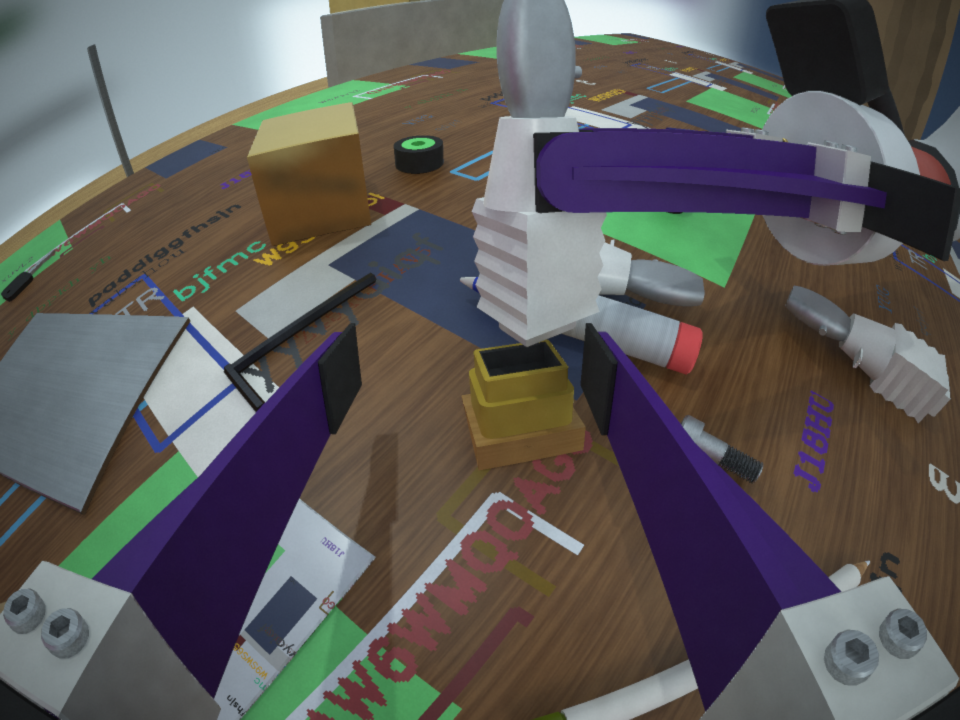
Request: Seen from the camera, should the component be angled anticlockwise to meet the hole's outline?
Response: No
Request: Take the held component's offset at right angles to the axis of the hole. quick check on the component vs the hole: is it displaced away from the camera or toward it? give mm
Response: away from the camera, 6.5 mm
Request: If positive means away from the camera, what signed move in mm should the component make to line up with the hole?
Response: -6.5 mm
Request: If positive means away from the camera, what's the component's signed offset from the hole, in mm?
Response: +6.5 mm
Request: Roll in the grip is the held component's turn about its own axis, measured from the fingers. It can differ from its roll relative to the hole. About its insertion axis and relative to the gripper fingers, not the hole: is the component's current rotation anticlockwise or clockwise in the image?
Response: anticlockwise
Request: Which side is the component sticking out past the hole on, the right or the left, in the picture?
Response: right
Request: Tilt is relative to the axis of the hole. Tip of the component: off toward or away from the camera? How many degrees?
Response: Away, 4°
